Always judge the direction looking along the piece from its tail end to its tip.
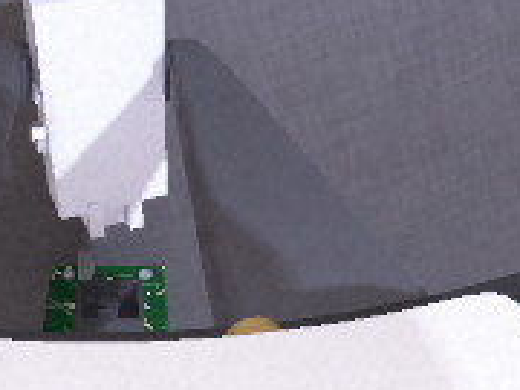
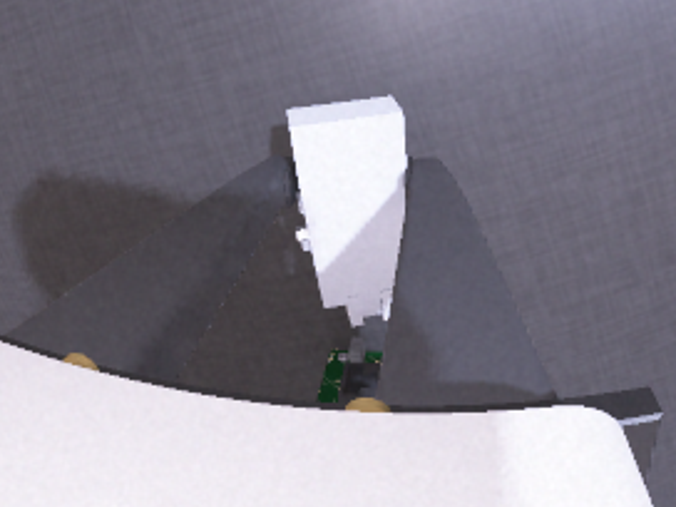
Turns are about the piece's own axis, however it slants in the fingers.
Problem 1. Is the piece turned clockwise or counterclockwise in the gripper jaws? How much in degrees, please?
counterclockwise, 18°
